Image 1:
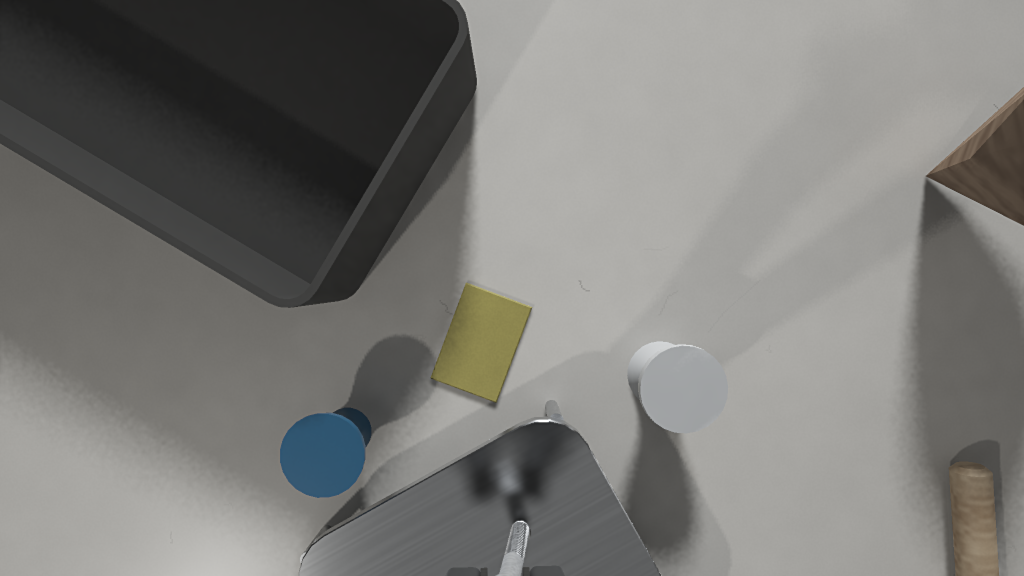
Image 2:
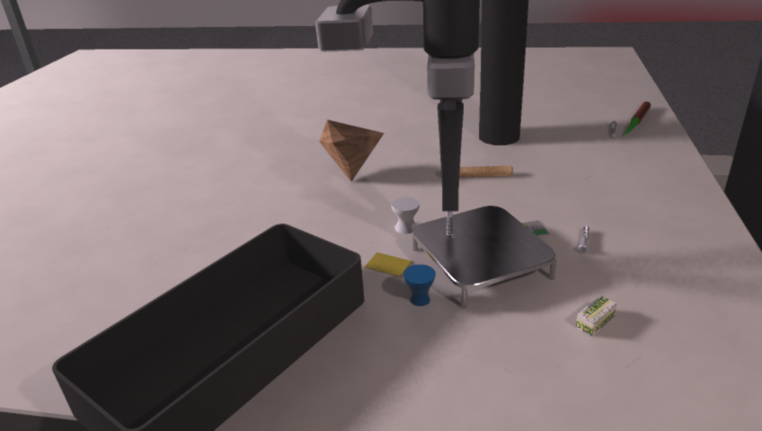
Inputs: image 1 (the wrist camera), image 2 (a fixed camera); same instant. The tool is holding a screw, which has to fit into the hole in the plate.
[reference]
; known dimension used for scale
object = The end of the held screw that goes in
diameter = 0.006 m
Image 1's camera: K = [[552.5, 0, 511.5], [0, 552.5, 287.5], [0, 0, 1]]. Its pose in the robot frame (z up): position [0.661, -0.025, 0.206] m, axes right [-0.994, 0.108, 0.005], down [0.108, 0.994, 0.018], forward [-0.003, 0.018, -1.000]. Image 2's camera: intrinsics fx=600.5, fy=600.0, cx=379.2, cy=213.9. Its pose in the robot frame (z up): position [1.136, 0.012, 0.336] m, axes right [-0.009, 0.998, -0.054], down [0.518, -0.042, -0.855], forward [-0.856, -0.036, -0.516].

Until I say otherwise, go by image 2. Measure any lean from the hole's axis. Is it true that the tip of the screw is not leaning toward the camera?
Yes
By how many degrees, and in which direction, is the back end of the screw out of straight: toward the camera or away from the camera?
7.1°, toward the camera
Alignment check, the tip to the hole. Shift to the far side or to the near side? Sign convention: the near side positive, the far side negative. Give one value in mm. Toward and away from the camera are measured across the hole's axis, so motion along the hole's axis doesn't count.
0.0
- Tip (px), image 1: [520, 529]
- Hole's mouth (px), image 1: [520, 533]
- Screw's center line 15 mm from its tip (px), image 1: [515, 551]
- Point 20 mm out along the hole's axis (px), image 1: [521, 564]
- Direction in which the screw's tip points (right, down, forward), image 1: [0.12, -0.01, 0.99]
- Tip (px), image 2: [449, 233]
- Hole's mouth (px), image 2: [452, 235]
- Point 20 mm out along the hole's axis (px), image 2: [452, 217]
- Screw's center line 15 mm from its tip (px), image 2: [449, 220]
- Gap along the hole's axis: 2.9 mm
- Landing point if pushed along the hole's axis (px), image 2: [449, 235]
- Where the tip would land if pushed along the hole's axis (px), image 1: [520, 525]
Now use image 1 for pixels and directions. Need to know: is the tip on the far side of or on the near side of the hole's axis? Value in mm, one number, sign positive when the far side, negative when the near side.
-2.6
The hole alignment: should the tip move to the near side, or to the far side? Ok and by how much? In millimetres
2.6 mm to the far side
